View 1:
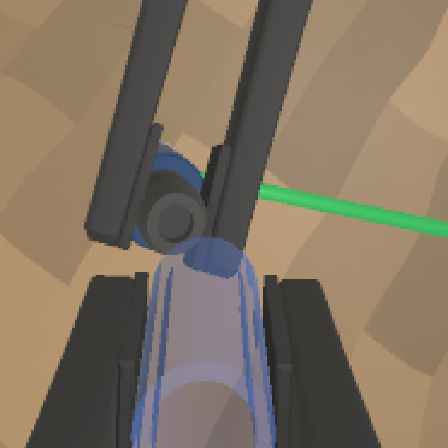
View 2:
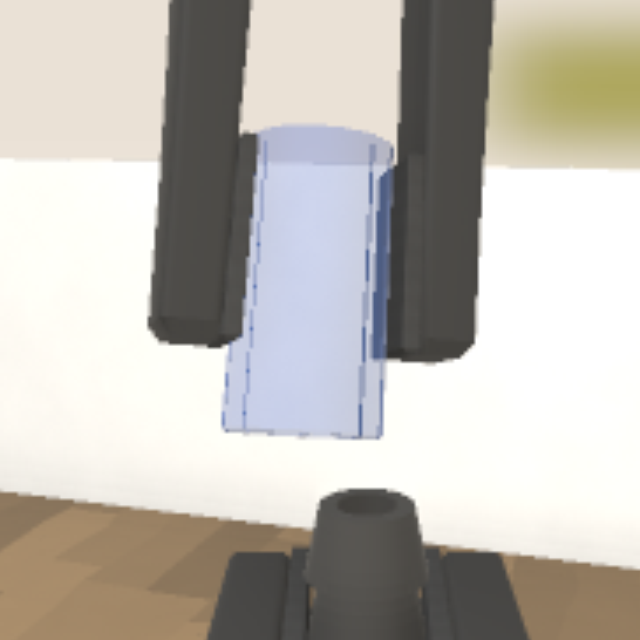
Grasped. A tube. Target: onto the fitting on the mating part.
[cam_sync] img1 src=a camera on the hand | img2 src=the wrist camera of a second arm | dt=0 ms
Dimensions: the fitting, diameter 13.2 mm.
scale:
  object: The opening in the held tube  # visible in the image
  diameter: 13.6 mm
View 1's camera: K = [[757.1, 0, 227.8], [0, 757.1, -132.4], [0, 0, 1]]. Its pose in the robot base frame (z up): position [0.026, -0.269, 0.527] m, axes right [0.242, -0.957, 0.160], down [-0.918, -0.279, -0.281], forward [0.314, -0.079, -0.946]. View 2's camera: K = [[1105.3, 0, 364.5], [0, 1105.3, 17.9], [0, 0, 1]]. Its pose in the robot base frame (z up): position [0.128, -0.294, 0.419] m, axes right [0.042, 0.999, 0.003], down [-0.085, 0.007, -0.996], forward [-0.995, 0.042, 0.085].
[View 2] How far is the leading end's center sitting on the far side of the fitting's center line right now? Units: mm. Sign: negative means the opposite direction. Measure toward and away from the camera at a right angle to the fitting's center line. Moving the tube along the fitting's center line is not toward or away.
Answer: 8.2

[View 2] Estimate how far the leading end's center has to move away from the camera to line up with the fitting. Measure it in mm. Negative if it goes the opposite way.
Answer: -8.2

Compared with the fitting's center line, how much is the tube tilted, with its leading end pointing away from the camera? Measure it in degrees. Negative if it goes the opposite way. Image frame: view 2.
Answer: -17

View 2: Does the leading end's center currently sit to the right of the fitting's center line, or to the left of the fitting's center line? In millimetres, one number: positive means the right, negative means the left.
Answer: -7.2

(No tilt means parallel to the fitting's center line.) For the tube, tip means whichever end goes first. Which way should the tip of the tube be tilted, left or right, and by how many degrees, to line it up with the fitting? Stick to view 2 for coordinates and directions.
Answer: Right, 3 degrees

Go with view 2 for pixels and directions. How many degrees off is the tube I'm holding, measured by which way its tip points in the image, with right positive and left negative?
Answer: -3°

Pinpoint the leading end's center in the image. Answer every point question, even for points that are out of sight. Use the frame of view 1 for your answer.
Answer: (204, 289)

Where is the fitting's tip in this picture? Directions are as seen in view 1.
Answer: (175, 223)

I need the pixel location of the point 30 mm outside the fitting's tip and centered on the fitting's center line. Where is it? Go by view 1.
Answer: (195, 257)

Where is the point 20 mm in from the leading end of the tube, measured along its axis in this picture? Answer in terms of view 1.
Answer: (204, 364)

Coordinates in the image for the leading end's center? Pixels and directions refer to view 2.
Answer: (301, 435)

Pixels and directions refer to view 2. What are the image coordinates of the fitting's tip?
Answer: (366, 504)

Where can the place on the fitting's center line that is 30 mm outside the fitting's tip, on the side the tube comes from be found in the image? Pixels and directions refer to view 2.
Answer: (367, 217)

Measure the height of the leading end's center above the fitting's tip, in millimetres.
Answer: 4.8

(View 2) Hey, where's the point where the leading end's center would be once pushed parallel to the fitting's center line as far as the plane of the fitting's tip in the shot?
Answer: (301, 479)

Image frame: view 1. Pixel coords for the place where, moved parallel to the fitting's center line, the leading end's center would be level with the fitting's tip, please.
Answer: (201, 282)

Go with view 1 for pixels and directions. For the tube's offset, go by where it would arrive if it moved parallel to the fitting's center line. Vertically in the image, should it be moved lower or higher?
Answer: Higher

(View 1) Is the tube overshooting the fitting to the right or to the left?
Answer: right

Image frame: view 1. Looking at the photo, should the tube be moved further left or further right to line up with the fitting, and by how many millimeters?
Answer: Further left, 4.8 mm
